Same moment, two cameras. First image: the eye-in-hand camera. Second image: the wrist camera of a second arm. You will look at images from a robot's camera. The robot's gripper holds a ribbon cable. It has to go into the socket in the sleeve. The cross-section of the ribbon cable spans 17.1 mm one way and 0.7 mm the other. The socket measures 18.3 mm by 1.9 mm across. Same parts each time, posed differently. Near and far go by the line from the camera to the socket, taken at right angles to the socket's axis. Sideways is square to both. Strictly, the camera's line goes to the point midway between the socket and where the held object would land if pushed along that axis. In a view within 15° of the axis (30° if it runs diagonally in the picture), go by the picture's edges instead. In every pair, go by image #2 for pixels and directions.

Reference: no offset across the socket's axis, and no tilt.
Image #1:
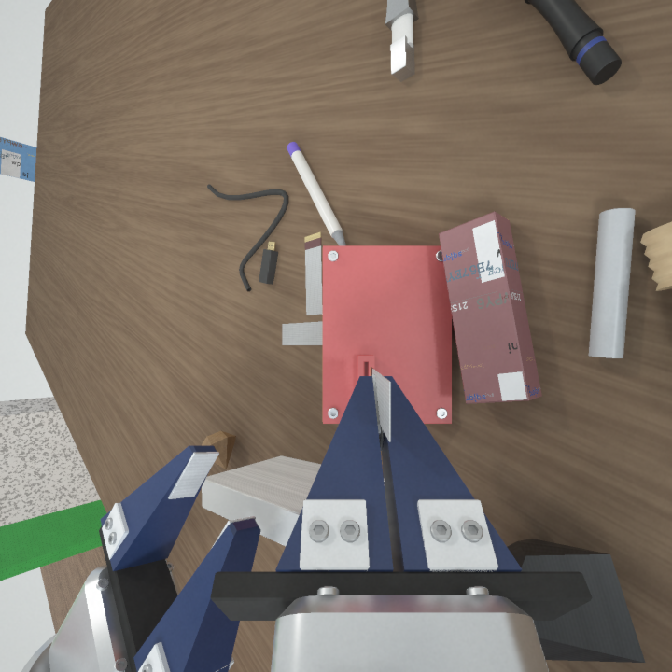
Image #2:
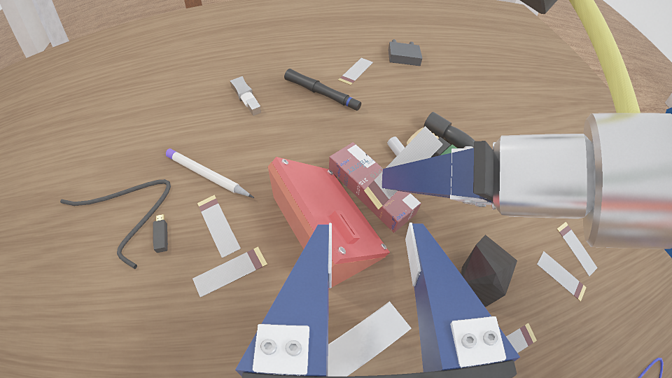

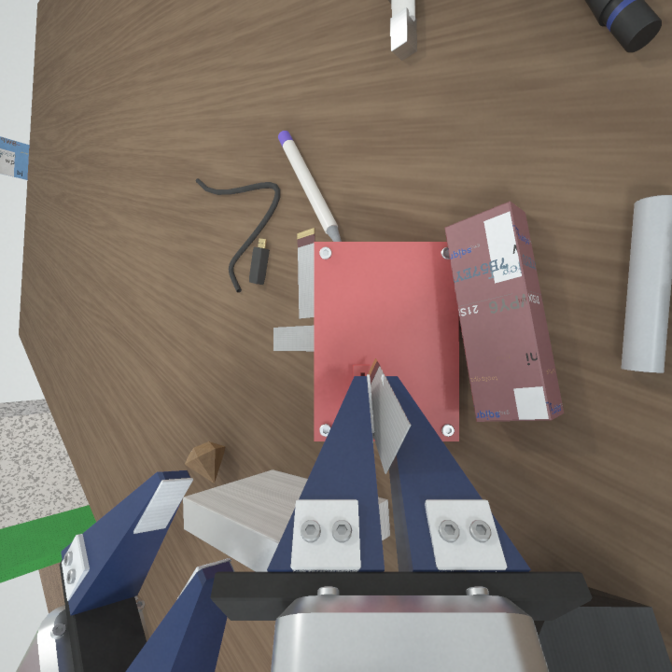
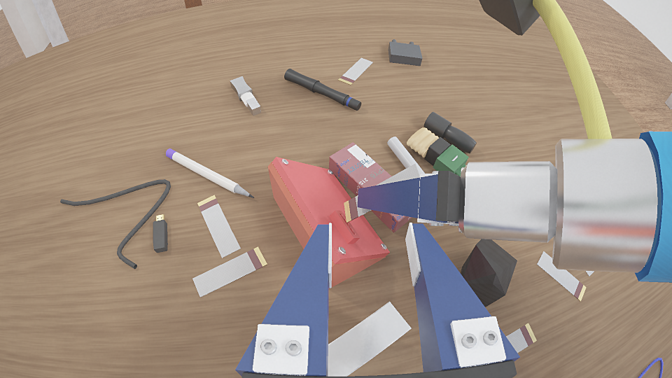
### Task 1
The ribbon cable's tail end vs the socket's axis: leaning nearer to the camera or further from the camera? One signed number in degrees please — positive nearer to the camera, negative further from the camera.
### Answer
+3

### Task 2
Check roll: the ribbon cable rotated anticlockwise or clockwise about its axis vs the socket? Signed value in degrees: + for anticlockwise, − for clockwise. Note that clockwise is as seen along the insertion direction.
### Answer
-22

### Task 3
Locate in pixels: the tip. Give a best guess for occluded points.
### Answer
(345, 212)

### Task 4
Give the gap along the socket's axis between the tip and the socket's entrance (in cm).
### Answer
0.25 cm

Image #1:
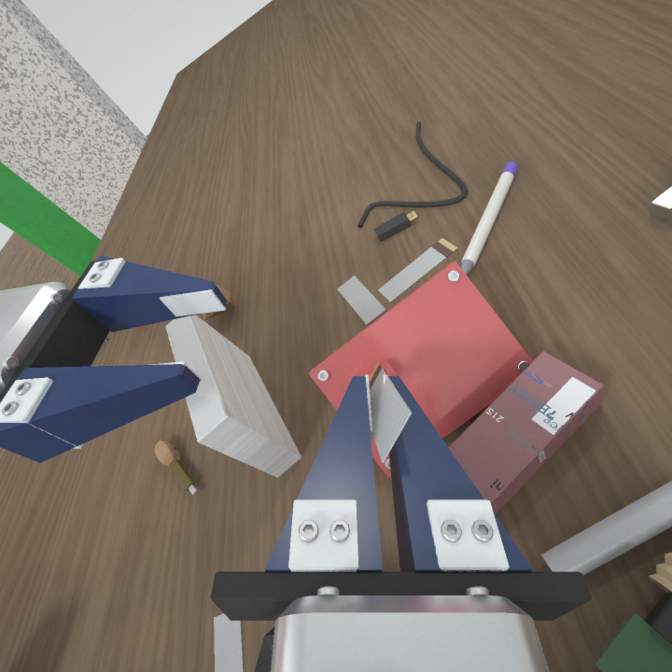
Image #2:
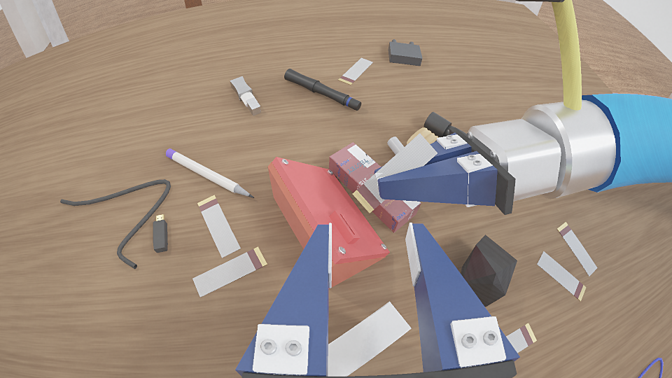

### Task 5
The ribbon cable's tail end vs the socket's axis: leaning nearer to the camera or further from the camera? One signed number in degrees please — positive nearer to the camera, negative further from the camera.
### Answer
-9

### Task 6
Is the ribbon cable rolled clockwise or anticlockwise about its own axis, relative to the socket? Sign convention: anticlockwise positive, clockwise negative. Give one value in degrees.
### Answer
+25

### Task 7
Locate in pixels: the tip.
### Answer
(361, 203)

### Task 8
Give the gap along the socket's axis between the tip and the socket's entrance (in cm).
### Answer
1.90 cm
